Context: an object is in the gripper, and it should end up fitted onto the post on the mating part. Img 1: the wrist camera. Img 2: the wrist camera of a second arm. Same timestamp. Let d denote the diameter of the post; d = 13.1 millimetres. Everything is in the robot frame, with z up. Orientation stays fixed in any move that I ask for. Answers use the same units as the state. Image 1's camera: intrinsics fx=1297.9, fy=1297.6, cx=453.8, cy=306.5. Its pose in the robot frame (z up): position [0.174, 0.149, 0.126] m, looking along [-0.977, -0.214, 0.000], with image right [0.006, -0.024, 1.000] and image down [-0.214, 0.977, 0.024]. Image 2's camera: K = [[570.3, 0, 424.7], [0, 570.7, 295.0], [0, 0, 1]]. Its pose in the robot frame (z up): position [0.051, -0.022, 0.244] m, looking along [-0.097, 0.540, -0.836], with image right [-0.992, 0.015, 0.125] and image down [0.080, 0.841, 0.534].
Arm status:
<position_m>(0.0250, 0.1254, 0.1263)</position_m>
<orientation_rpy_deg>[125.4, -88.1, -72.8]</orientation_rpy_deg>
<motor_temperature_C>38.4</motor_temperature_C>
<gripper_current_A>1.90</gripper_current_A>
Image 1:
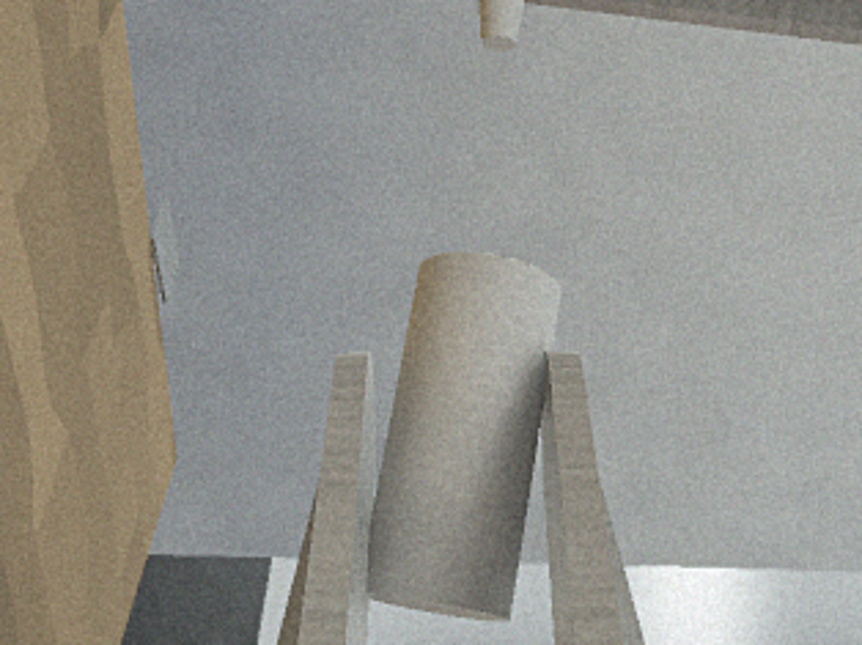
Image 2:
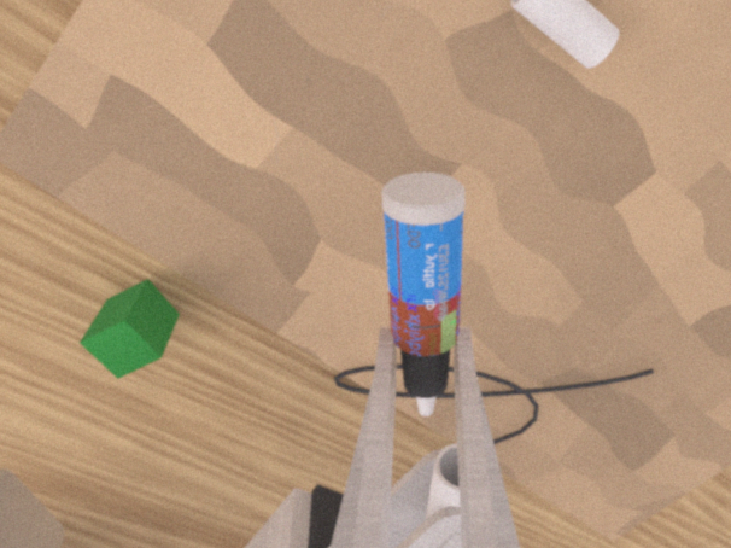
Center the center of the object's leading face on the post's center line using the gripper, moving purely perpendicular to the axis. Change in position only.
(0.0106, 0.0000, -0.0010)
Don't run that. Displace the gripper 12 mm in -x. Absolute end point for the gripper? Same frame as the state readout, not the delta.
(0.0130, 0.1254, 0.1263)
